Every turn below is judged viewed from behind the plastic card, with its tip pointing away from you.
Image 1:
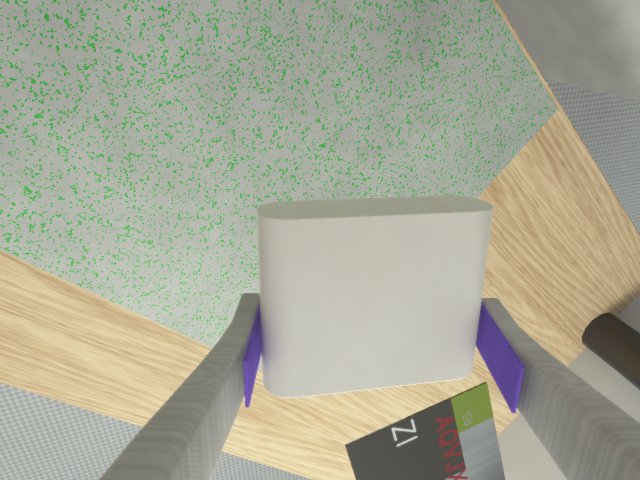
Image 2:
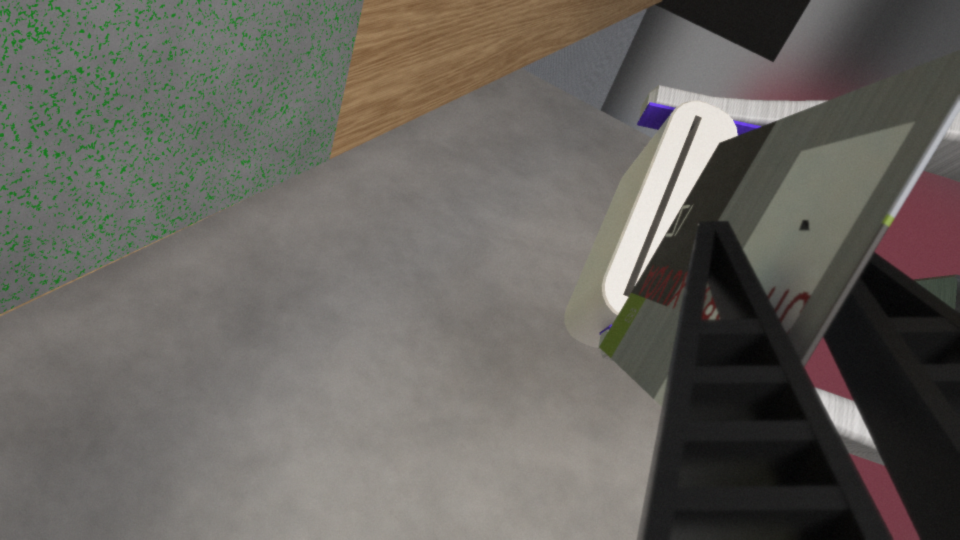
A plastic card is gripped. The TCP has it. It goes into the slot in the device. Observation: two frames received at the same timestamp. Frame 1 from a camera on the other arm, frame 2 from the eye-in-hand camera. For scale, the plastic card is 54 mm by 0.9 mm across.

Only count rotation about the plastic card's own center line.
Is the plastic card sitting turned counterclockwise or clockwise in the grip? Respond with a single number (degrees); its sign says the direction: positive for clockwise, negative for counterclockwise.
30
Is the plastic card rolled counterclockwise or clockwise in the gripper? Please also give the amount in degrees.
clockwise, 30°
